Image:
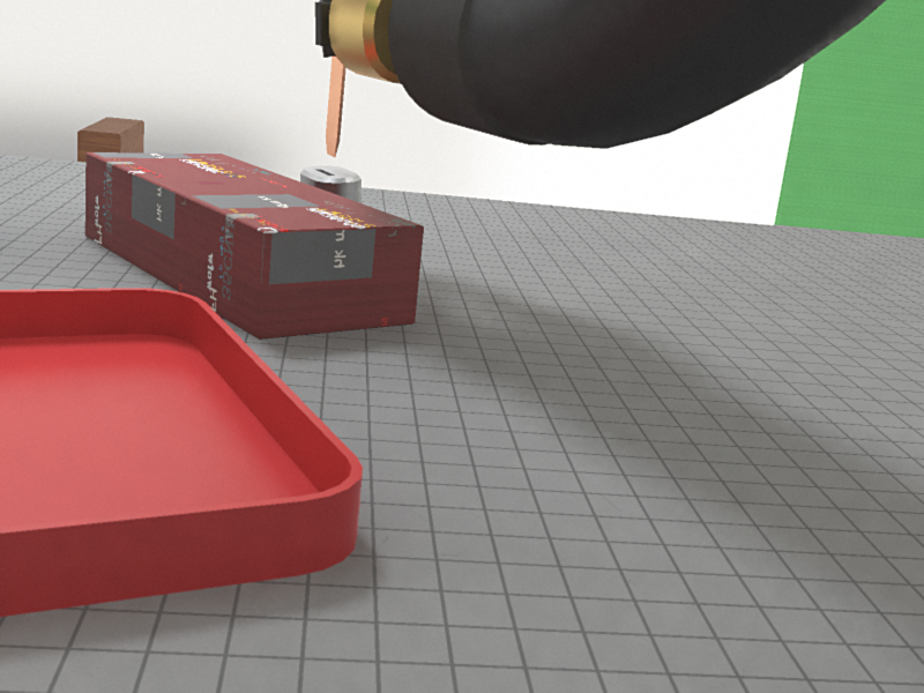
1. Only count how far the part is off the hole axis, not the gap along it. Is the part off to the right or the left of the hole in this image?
The right

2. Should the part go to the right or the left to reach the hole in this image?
The left

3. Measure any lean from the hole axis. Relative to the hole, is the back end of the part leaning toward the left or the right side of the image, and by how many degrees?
Toward the right side, 5.3 degrees

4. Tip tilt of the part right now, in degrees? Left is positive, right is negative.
+5.3°

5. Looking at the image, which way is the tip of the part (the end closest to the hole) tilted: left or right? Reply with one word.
left
